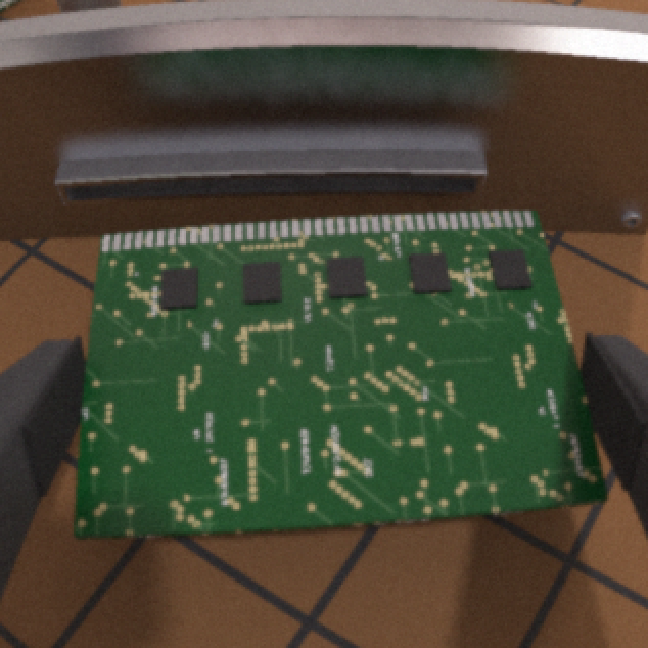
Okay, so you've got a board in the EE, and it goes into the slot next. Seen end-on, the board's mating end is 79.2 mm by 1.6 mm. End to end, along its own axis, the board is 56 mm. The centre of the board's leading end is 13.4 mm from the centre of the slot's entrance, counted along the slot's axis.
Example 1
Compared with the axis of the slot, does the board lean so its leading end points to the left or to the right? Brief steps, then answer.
Leading end at (320, 220)
50 mm back along its center line: (341, 487)
If it were straight, that would be at (319, 482)
The difference has a component of 22.6 px to the right
At about 6.94 px/mm, that's 22.6 / 6.94 = 3.3 mm
Its rear end leans asin(3.3 / 50) = 4° that way, so its leading end points to the left
Answer: left

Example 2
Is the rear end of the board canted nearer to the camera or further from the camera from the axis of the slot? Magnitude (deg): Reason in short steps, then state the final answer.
If it were straight, the board would be seen about 47° from end-on
It's seen about 50° from end-on
Its rear end leans 50 - 47 = 3° further from the camera, so its leading end points nearer to the camera
Answer: 3° further

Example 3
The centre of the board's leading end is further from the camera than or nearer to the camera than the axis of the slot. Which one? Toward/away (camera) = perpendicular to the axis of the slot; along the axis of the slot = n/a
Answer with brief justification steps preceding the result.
Leading end at (320, 220), slot at (266, 185)
Gap along the axis ≈ 13.4 mm
Pushed straight in, it lands at (320, 168)
Its miss has a component of 18.2 px nearer to the camera
Scale that way ≈ 3.71 px/mm
Offset = 18.2 / 3.71 = 4.9 mm
Answer: nearer

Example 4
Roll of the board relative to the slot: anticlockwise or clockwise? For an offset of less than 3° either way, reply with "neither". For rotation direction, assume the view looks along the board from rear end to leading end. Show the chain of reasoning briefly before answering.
Across its leading end, its midline runs from (111, 236) to (526, 212)
Matched to the slot, that would run from (111, 236) to (526, 212)
So it's rolled about 0°
Answer: neither
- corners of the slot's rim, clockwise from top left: (63, 187), (477, 177), (475, 192), (69, 200)
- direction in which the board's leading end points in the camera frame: [-0.07, -0.88, 0.47]
